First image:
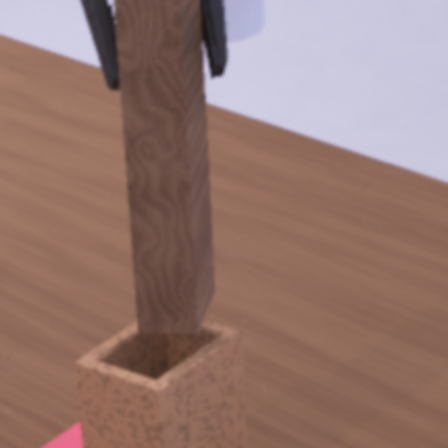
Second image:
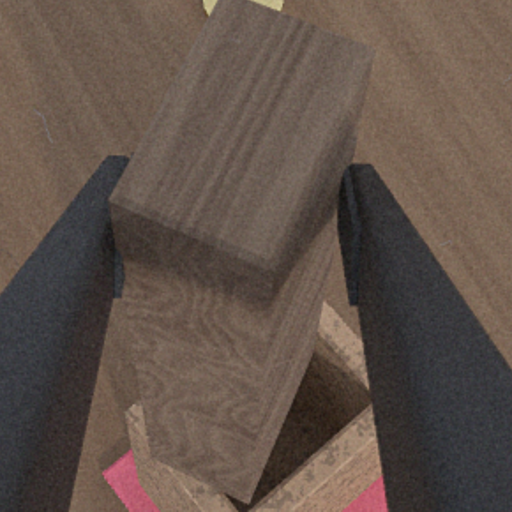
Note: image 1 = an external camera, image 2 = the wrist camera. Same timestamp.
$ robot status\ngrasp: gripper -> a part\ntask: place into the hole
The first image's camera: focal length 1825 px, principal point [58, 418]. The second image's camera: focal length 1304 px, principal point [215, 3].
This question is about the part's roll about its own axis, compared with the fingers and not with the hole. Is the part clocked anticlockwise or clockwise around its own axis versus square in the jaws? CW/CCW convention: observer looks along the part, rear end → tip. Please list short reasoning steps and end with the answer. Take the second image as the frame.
Across its tip, its midline runs from [189, 385] to [277, 425]
Square in the fingers, that would run from [185, 403] to [281, 407]
So it's rolled about 23° clockwise
Final answer: Clockwise

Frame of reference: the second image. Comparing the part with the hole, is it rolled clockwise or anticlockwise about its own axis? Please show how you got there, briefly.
Across its tip, its midline runs from [189, 385] to [277, 425]
Matched to the hole, that would run from [203, 368] to [264, 443]
So it's rolled about 26° anticlockwise
Final answer: Anticlockwise

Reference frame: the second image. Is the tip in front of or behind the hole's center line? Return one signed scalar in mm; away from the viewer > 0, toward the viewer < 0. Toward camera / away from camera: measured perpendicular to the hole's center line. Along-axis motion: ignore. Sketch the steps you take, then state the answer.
The second image: tip at [233, 405], hole at [270, 406]
The first image: tip at [177, 313], hole at [158, 346]
Let g be the gap along the axis, d the offset away from the second image's camera, and s the offset to the right in the second image
s ≈ -7.3 mm
In the second image it looks -0.9 mm out along the axis: 0.27 g + 0.96 d + 0.05 s = -0.9
In the first image it looks 10.7 mm out along the axis: 0.88 g - 0.48 d - 0.04 s = 10.7
Solving: g = 10.0 mm, d = -3.4 mm
Final answer: -3.4

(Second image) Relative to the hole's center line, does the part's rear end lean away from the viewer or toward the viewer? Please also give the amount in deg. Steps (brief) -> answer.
Tip at [233, 405]
50 mm back along its center line: [237, 318]
If it were straight, that would be at [237, 318]
The difference has a component of 0.0 px toward the viewer
At about 6.03 px/mm, that's 0.0 / 6.03 = 0.0 mm
Its rear end leans asin(0.0 / 50) = 0° that way
Final answer: 0°
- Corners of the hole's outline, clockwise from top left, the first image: [97, 359], [162, 315], [219, 333], [155, 378]
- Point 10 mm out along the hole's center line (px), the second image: [272, 392]
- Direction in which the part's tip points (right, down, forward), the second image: [0.00, 0.54, 0.84]
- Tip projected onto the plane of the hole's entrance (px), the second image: [232, 419]
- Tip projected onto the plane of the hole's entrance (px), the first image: [179, 339]
